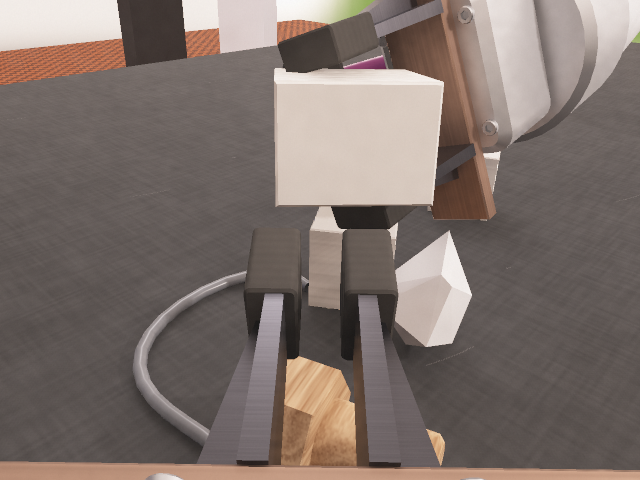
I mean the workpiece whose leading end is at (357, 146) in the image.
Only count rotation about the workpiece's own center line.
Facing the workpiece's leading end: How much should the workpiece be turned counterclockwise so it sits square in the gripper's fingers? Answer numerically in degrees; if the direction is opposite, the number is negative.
19

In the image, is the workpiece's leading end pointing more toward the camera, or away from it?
Toward

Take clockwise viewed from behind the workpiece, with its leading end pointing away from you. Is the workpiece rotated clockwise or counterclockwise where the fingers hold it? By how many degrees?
Counterclockwise, 19°

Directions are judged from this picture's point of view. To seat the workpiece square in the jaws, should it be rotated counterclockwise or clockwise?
Counterclockwise

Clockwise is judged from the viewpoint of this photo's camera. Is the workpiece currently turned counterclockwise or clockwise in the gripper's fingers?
Clockwise
